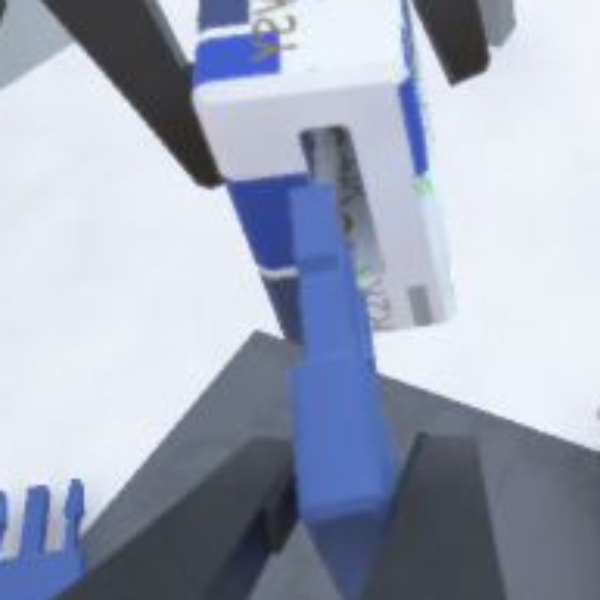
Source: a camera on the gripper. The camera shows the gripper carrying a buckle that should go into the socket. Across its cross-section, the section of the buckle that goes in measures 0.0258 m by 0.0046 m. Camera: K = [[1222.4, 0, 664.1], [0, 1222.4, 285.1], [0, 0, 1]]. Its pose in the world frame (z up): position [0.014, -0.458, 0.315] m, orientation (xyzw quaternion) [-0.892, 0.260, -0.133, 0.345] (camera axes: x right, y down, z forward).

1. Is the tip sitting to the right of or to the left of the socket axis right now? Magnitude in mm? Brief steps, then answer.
Tip at [331, 249], socket at [344, 207]
Gap along the axis ≈ 8.0 mm
Pushed straight in, it lands at [328, 201]
Its miss has a component of 15.7 px to the left
Scale that way ≈ 8.47 px/mm
Offset = 15.7 / 8.47 = 1.9 mm
Answer: Left, 1.9 mm
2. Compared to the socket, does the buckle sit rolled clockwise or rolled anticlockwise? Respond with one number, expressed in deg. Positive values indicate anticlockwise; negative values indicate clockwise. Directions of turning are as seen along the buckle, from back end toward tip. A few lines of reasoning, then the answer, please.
Across its tip, its midline runs from [310, 253] to [350, 246]
Matched to the socket, that would run from [310, 253] to [350, 246]
So it's rolled about 0°
Answer: 0
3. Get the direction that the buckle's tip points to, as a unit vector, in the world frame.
[0.33, 0.94, 0.12]
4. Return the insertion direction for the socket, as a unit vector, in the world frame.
[0.37, 0.93, 0.05]
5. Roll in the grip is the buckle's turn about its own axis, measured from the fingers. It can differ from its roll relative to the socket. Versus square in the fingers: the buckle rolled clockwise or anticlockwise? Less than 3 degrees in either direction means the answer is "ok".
ok
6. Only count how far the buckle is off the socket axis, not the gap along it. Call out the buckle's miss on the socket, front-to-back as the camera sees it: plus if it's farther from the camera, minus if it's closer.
-1.2 mm
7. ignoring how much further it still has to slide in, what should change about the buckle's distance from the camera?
make it farther
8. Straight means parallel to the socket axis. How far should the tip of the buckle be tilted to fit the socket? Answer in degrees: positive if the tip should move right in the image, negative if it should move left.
+3°
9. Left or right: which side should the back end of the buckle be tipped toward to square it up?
Left
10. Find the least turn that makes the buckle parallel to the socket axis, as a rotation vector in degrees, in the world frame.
[-4, 2, -3]
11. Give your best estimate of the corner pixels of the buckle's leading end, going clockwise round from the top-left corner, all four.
[288, 189], [331, 182], [368, 302], [330, 309]
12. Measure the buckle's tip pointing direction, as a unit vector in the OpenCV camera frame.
[-0.24, -0.79, 0.56]
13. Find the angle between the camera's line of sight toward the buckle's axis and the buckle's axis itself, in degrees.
51 degrees
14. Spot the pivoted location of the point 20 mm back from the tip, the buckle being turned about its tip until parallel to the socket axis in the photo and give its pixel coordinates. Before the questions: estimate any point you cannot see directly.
[336, 387]
